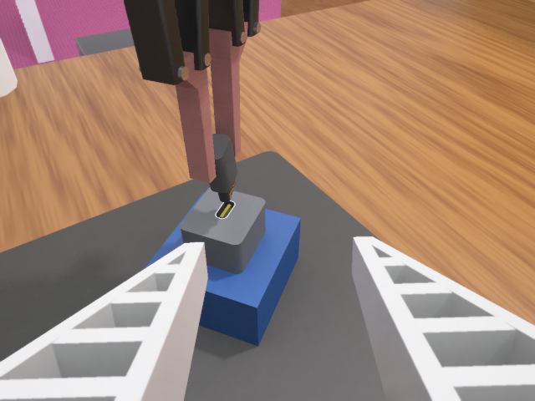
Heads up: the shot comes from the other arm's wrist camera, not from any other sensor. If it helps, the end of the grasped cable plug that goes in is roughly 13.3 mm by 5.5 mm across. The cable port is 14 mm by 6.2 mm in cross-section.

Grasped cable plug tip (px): (227, 192)
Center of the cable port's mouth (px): (225, 209)
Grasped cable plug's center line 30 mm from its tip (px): (217, 151)
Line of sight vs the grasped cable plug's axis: 39.4 deg
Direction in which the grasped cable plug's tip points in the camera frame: [0.09, 0.60, 0.80]
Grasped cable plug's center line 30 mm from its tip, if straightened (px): (223, 142)
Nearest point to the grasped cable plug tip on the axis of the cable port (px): (223, 187)
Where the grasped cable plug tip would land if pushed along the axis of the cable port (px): (229, 213)
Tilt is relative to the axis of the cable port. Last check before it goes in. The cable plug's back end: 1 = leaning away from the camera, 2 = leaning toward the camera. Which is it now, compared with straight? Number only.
2
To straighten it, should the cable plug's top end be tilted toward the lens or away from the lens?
Away from the lens, 10.9 degrees.
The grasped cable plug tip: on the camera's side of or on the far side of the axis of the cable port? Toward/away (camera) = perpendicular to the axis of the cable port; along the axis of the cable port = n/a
Camera's side
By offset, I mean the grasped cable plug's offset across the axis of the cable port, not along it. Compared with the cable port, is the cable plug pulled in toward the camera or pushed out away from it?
Pulled in
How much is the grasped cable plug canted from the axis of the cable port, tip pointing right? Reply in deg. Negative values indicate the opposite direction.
6.4
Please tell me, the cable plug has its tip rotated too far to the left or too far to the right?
Too far to the right.
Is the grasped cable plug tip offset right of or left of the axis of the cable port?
Right
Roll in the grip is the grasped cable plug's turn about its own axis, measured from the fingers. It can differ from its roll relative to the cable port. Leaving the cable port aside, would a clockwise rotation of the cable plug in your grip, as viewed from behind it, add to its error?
No
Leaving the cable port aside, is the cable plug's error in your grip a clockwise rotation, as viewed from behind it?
No
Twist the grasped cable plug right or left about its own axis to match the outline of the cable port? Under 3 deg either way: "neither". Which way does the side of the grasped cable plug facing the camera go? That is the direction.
Left
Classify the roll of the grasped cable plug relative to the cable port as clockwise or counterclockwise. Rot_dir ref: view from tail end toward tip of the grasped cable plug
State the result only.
Counterclockwise
